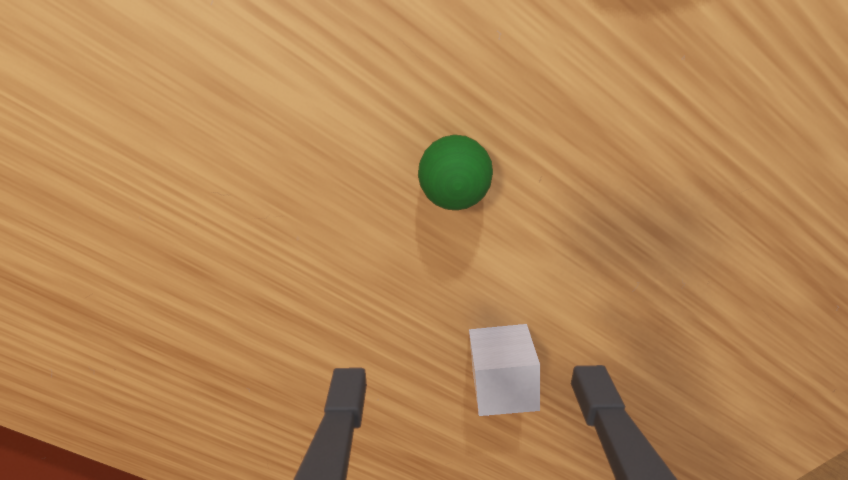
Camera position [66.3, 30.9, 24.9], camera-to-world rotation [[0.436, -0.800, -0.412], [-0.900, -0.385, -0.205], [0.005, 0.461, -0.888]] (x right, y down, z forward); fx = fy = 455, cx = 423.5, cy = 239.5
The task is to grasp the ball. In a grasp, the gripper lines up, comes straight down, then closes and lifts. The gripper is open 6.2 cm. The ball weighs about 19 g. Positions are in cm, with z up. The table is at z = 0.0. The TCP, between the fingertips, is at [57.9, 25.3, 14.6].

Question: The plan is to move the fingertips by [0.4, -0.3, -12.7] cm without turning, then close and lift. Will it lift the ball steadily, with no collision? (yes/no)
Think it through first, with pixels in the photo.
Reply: Open fingertips: [399, 205] and [512, 204]
Their height above the table: 1.9 cm
Way in: clear.
The fingers overlap it by 1.2 cm from their tips.
They only catch its edge, so the first finger pushes it aside.
Answer: no

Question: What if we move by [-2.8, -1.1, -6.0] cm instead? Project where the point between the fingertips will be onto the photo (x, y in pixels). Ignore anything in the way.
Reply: [448, 329]

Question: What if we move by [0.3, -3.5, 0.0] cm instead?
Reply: [572, 405]
